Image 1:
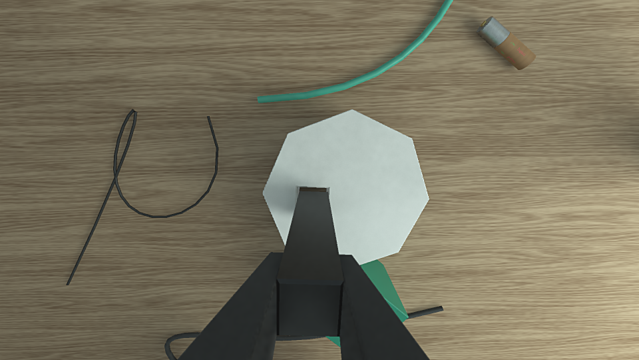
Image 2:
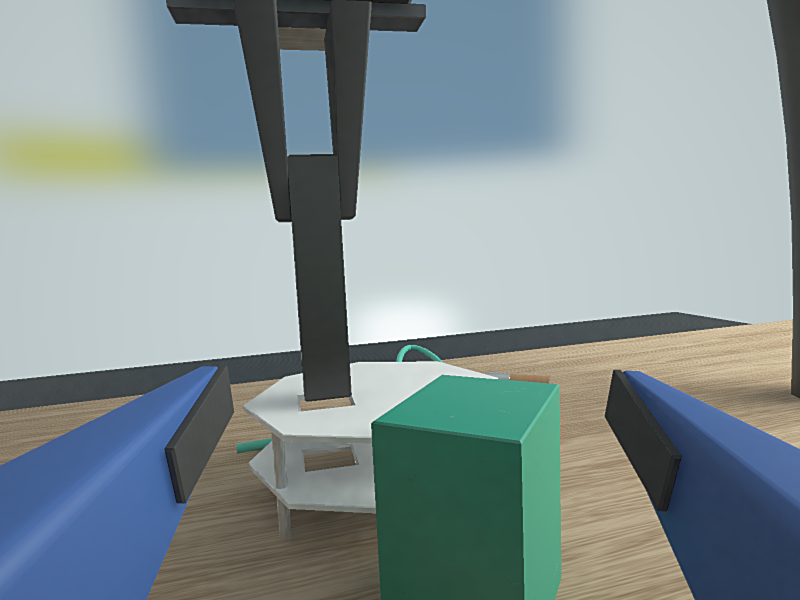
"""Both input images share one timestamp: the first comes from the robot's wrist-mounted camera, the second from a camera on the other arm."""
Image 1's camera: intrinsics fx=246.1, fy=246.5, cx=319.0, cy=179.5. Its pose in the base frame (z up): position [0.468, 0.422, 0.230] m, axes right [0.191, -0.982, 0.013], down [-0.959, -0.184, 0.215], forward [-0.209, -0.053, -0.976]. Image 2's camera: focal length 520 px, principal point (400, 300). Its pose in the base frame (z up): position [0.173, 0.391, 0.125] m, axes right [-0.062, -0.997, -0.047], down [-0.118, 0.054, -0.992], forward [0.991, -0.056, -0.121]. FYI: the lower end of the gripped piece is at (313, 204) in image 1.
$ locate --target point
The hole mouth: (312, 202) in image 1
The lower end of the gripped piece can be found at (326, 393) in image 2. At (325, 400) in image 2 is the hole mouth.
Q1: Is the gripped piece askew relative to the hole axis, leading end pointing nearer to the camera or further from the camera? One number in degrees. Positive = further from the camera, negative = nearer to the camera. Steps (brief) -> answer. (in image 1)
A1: Leading end at (313, 204)
50 mm back along its center line: (312, 233)
If it were straight, that would be at (312, 233)
The difference has a component of 0.0 px further from the camera
At about 1.7 px/mm, that's 0.0 / 1.7 = 0.0 mm
Its back end leans asin(0.0 / 50) = 0° that way
So: 0
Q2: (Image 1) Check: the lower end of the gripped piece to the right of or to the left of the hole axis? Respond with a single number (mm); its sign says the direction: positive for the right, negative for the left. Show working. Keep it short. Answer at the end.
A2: Leading end at (313, 204), hole at (312, 202)
Gap along the axis ≈ 3.3 mm
Pushed straight in, it lands at (313, 203)
Its miss has a component of 1.2 px to the right
Scale that way ≈ 1.32 px/mm
Offset = 1.2 / 1.32 = 0.9 mm
So: 0.9
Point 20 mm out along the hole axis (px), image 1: (311, 211)
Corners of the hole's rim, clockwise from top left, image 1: (296, 187), (328, 188), (326, 217), (296, 216)
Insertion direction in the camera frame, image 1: [-0.01, -0.22, 0.98]
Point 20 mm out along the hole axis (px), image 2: (322, 358)
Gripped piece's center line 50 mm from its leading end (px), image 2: (319, 287)
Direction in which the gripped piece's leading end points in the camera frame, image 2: [0.05, 0.99, 0.12]
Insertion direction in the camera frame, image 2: [0.05, 0.99, 0.12]
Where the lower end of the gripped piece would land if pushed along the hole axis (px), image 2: (327, 400)
